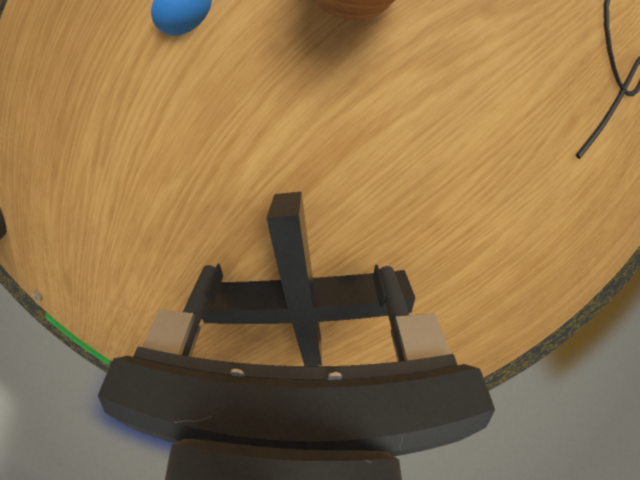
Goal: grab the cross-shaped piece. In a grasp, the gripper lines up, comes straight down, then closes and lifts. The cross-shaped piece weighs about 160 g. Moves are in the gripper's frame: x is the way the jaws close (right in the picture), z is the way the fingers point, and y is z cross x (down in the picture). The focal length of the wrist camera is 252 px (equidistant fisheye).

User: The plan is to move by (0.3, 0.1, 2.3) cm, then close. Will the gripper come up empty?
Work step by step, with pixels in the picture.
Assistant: Open fingertips: (237, 248) and (371, 248)
Their height above the table: 1.8 cm
Way in: clear.
The fingers overlap it by 1.3 cm from their tips.
Width at the pads: 1.7 cm
Once gripped, the pads press on it head-on.
Weight: about 160 g
Center of mass: (302, 300), 5.2 cm horizontally from the middle of where it's gripped
The pads can hold that.
Answer: No.
